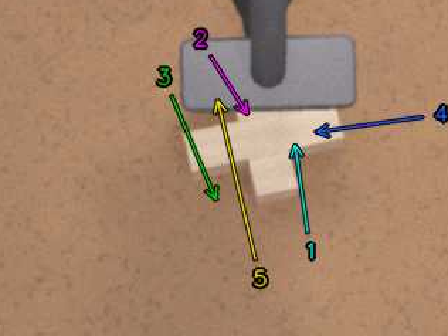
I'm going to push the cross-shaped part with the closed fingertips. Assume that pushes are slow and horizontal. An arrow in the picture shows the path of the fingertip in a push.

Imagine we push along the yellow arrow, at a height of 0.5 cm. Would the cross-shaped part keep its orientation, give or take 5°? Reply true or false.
false
